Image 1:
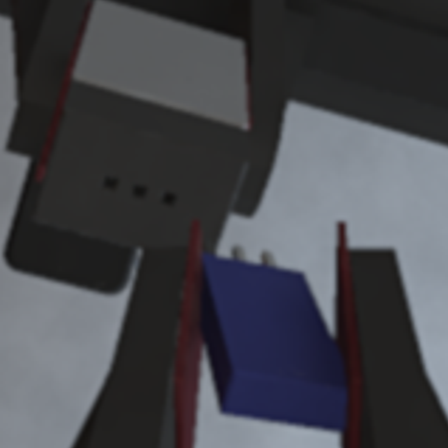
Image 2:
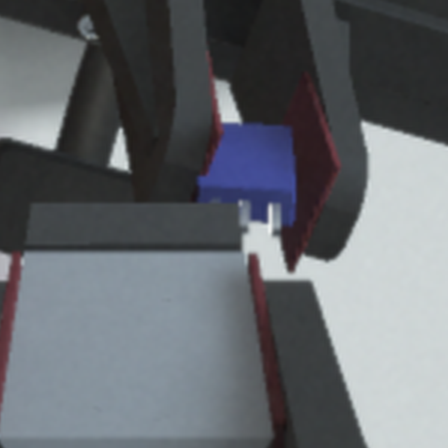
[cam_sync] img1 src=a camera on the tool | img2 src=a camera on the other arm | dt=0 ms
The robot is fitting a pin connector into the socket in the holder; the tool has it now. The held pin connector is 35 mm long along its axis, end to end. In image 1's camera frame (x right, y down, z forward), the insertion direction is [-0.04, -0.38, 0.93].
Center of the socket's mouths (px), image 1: (139, 191)
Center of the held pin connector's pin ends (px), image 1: (236, 249)
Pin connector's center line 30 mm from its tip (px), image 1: (280, 376)
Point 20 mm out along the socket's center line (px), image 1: (127, 278)
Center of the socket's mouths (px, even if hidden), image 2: (134, 262)
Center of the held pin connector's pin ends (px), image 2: (244, 230)
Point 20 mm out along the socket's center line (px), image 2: (134, 181)
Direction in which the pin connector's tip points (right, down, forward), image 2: [-0.10, 0.30, -0.95]
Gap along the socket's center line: 4.5 mm
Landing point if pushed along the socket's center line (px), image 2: (247, 250)
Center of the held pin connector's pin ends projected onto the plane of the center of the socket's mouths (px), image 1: (236, 231)
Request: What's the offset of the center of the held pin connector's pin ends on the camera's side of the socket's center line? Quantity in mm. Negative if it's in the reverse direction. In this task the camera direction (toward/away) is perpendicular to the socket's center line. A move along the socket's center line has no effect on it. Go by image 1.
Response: -4.6
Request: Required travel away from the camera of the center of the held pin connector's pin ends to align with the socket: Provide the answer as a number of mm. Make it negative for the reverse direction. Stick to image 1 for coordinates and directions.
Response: -4.6
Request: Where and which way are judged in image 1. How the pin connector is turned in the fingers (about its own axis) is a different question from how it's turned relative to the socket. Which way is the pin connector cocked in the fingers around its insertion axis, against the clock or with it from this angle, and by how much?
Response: With the clock, 15.0°
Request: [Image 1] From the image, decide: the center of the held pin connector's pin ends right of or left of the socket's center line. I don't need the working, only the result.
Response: Right
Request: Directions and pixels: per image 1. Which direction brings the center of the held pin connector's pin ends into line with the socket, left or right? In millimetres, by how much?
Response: Left, 11.5 mm
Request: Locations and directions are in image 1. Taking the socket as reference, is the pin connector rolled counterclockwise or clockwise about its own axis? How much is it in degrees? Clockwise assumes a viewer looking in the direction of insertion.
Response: Counterclockwise, 2.5°
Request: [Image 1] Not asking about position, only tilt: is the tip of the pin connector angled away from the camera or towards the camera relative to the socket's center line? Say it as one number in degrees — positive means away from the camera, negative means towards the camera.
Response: 6.0
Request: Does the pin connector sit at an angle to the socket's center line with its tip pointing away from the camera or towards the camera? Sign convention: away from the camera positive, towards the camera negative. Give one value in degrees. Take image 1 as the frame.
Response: 6.0
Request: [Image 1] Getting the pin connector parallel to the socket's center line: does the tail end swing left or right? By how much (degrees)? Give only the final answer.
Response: Left, 6.6°
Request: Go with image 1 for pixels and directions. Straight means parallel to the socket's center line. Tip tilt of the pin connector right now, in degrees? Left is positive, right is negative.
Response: +6.6°
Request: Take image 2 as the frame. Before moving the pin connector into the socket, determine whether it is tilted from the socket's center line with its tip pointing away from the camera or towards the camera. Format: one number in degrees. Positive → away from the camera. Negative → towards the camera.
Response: -7.8
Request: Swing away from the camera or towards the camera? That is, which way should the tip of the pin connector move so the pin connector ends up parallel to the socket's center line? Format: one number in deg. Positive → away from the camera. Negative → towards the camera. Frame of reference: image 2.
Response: 7.8
